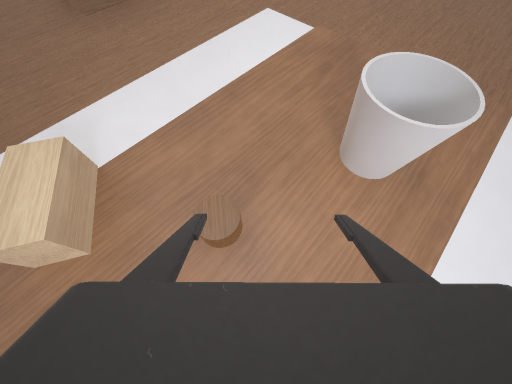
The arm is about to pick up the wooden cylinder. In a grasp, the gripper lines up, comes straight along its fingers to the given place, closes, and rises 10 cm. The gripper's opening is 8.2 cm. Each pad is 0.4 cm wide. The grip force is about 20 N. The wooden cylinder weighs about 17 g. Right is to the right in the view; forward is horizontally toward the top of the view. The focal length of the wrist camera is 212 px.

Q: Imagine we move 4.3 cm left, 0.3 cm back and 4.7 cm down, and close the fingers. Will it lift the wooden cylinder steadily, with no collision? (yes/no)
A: no
